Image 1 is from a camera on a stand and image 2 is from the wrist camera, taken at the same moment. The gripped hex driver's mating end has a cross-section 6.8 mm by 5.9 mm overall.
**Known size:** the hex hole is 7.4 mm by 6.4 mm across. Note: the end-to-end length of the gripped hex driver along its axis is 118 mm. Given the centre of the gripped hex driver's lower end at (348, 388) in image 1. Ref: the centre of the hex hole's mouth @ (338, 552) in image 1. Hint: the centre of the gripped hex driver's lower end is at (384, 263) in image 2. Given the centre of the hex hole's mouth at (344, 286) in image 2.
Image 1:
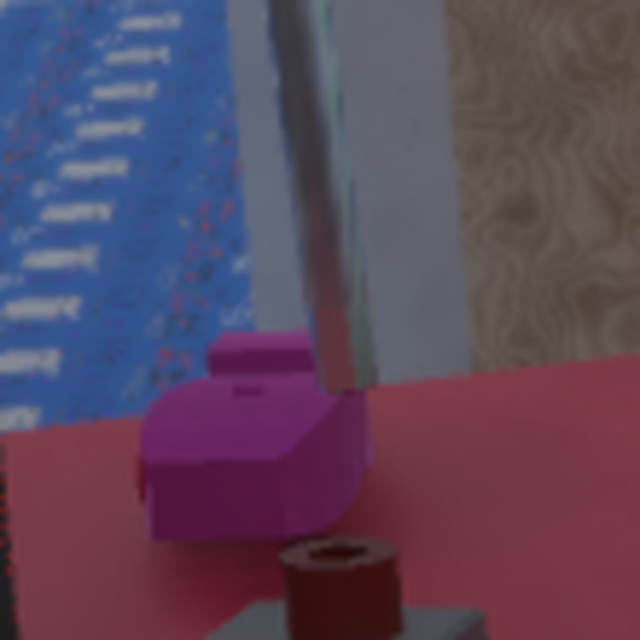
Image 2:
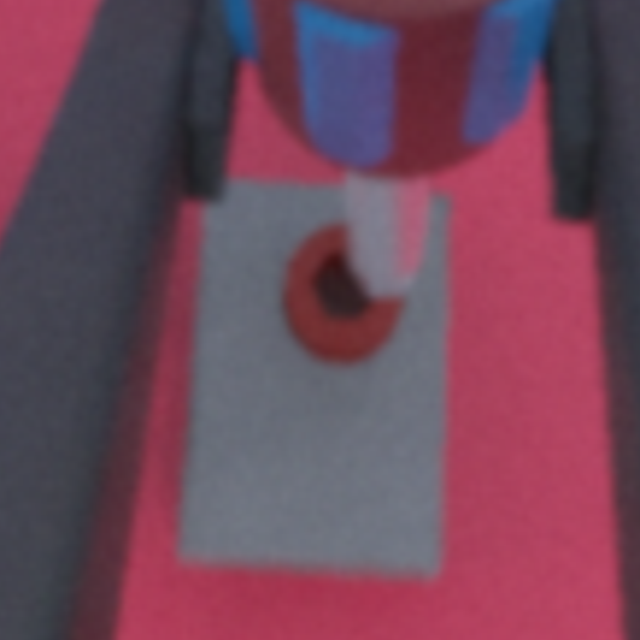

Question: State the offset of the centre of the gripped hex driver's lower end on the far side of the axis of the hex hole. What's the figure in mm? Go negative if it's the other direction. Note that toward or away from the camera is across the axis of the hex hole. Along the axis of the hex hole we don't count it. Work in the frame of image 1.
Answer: -2.2
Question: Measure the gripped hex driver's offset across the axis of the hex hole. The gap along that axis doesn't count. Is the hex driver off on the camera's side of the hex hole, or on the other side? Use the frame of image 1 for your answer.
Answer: the camera's side
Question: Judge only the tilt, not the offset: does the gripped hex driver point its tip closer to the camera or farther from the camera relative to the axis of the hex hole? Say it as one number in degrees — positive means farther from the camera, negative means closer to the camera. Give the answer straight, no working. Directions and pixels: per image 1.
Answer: -1
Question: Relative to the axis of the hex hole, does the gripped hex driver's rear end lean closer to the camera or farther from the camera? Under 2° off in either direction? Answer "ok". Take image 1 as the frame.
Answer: ok
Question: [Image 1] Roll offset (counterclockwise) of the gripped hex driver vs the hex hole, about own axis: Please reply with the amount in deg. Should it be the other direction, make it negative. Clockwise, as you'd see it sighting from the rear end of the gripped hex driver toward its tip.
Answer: 6
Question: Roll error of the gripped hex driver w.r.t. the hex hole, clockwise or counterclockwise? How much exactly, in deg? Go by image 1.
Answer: Counterclockwise, 6°
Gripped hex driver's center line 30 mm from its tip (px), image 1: (312, 121)
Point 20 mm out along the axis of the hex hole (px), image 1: (323, 377)
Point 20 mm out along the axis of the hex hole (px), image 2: (353, 247)
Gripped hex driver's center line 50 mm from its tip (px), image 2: (390, 136)
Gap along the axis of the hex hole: 19.0 mm
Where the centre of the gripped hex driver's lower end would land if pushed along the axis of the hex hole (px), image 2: (374, 299)
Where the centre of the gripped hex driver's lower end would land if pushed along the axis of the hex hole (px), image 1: (362, 556)
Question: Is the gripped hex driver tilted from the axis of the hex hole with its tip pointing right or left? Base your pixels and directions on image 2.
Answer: Right
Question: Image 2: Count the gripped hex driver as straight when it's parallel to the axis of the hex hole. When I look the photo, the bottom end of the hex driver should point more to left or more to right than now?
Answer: left
